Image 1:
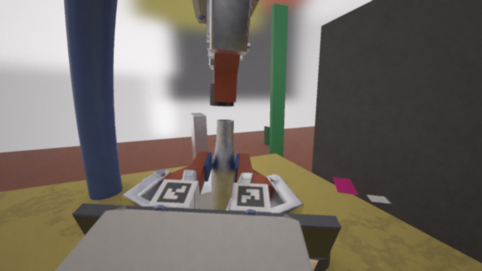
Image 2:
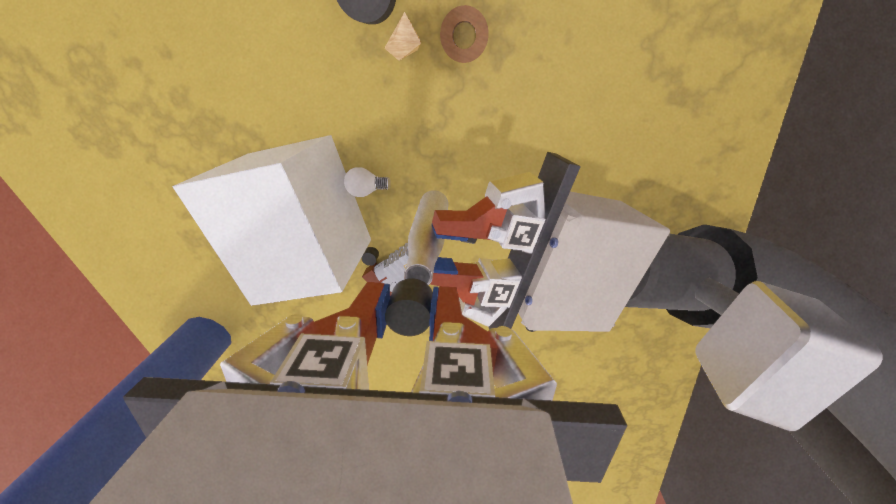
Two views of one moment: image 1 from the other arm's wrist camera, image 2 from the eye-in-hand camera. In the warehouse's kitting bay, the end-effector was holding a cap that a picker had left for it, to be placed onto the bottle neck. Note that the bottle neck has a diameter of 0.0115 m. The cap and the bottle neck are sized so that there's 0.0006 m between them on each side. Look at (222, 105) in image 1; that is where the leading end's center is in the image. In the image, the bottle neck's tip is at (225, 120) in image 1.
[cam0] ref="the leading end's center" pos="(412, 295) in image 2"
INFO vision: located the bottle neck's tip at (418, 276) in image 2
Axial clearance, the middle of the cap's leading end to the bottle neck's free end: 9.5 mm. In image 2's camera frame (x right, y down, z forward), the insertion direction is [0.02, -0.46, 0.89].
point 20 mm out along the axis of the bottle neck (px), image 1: (226, 89)
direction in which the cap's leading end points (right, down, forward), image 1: [-0.04, 0.98, 0.21]
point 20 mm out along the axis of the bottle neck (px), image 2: (411, 307)
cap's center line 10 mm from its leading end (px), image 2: (409, 312)
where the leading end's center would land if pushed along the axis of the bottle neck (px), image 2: (416, 281)
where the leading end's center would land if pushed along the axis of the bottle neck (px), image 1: (221, 120)
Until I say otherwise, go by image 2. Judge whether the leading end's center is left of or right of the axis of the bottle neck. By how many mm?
left, 0.4 mm
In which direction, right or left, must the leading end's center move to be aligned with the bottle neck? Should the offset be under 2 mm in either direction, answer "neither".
neither
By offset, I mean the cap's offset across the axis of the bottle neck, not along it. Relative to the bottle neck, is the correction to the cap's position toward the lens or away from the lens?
Toward the lens
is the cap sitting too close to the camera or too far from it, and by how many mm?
too far from the camera, 2.5 mm
